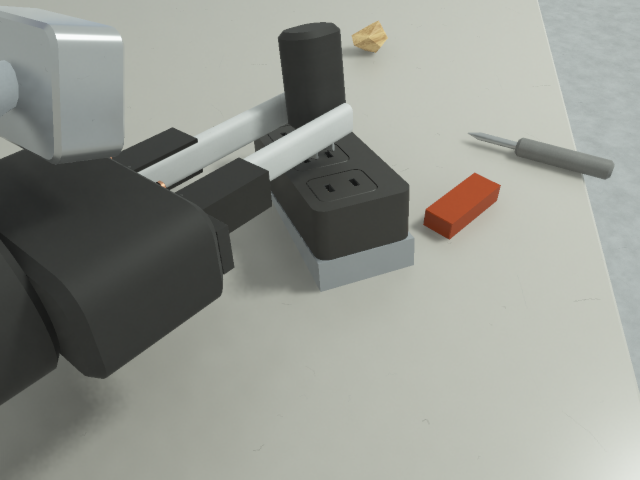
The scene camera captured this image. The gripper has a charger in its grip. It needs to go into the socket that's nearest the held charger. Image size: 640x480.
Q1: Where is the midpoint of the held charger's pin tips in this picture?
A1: (321, 154)

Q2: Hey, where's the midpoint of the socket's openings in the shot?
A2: (316, 156)

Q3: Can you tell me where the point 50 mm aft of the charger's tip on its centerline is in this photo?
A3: (311, 54)

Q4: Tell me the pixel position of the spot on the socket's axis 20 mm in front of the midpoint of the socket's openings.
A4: (314, 120)

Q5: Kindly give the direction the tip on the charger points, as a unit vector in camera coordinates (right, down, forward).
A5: [0.09, 0.88, 0.47]

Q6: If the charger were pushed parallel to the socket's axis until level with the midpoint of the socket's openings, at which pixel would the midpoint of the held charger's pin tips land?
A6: (321, 159)

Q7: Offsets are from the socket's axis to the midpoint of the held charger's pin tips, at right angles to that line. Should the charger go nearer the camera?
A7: No

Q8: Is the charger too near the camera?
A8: Yes

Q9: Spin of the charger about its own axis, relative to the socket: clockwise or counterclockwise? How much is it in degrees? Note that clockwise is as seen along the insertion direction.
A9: counterclockwise, 28°

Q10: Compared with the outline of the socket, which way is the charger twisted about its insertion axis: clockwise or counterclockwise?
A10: It's twisted counterclockwise.

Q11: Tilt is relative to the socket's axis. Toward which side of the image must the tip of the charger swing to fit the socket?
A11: Left

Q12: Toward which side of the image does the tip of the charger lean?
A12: Right

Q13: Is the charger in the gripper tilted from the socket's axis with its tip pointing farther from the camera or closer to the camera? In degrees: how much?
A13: closer, 6°

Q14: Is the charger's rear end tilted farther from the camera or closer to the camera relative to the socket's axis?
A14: farther
